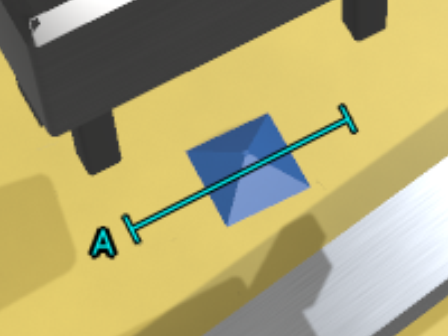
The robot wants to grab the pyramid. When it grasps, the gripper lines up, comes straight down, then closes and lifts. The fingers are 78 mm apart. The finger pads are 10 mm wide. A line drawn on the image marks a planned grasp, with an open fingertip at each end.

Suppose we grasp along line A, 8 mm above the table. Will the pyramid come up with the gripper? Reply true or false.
false
